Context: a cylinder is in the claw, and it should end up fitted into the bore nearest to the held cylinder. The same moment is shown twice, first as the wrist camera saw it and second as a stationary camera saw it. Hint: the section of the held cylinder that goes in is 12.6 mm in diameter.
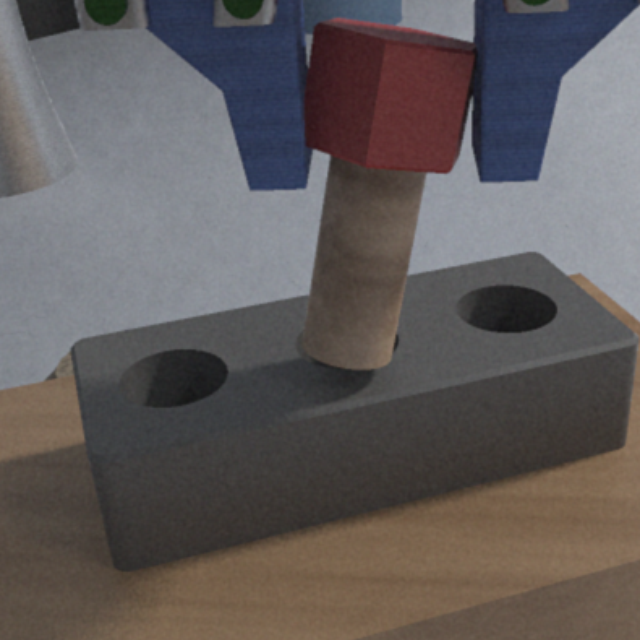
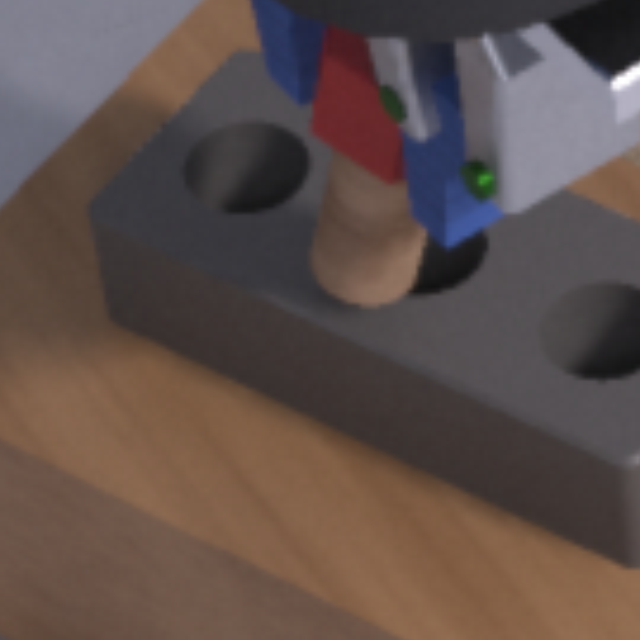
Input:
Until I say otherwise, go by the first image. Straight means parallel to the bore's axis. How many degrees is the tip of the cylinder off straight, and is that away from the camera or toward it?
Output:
8°, toward the camera

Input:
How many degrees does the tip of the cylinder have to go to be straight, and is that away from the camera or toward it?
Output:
8°, away from the camera

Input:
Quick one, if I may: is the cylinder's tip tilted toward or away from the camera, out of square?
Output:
Toward

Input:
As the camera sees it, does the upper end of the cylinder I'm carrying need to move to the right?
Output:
No

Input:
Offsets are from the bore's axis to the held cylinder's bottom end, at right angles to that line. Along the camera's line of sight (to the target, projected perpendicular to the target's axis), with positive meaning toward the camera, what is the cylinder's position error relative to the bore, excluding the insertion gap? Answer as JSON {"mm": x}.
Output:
{"mm": 8.4}

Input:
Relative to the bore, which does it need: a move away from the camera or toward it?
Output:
away
